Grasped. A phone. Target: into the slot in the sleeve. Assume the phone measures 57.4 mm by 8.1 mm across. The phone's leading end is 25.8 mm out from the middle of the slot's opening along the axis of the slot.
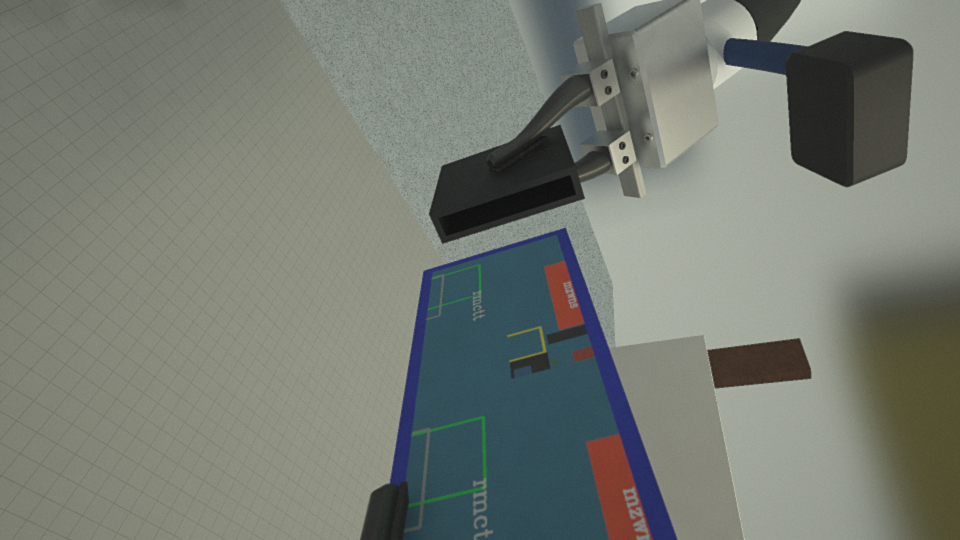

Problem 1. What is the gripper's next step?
Swing the phone's tail end 3° left, pivoting on its tip. Shift the phone 4 mm right and 10 mm toward the camera. Then push it straight in.

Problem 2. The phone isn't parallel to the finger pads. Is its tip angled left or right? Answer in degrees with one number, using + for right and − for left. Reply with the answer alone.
-2

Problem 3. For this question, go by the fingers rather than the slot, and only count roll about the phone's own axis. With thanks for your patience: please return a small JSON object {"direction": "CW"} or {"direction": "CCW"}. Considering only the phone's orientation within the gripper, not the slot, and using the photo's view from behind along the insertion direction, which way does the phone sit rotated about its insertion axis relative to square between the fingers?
{"direction": "CCW"}
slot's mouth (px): [505, 206]
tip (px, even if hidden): [496, 256]
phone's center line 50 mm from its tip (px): [502, 335]
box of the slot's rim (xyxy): [437, 174, 576, 236]
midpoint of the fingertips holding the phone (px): [504, 493]
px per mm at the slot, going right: 2.4
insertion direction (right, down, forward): [0.02, -0.51, 0.86]
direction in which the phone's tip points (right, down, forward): [-0.02, -0.49, 0.87]
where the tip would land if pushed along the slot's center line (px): [496, 227]
